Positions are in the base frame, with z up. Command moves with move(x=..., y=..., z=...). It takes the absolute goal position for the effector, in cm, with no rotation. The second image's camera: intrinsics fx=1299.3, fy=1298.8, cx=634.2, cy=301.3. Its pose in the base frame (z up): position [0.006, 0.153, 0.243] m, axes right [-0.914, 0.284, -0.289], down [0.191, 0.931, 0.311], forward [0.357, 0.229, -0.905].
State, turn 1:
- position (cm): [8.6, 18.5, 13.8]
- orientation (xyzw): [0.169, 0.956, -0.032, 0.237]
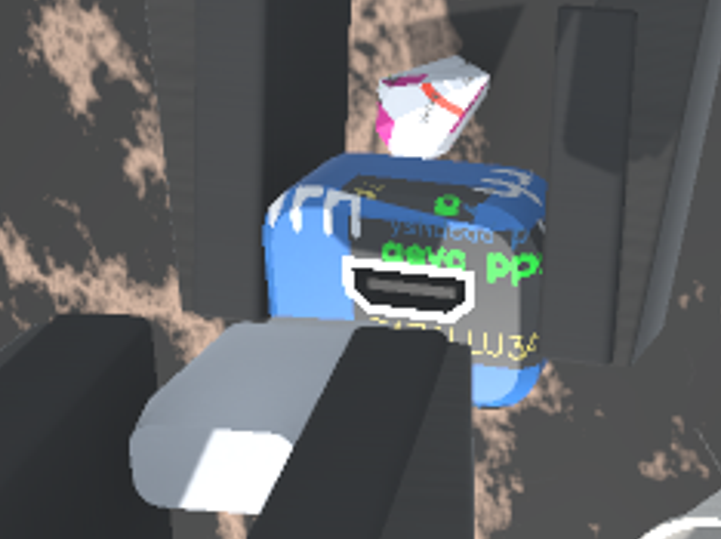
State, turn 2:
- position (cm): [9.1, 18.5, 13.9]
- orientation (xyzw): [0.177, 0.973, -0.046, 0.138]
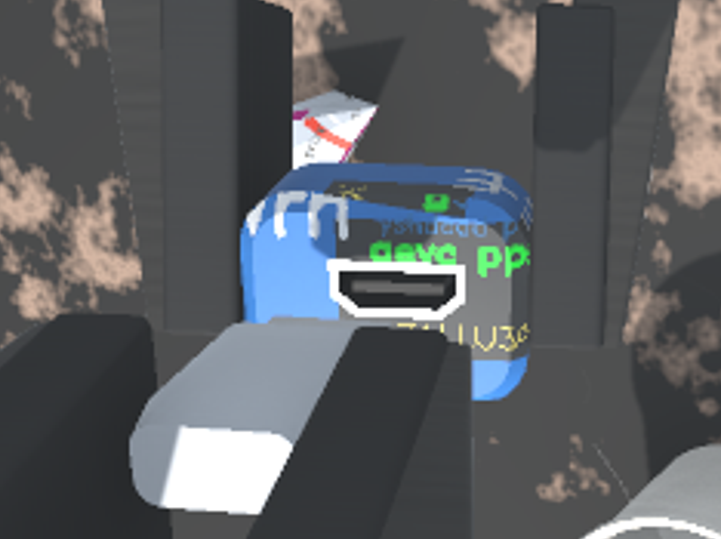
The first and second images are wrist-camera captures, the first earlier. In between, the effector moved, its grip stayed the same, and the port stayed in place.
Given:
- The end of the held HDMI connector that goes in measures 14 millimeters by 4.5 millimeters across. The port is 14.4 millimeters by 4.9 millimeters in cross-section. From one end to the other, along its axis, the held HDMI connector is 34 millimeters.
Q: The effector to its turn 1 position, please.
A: move(x=8.6, y=18.5, z=13.8)

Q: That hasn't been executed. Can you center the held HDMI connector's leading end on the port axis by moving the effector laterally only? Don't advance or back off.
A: move(x=8.5, y=18.4, z=13.7)

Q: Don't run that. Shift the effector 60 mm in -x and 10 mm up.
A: move(x=3.1, y=18.5, z=14.9)
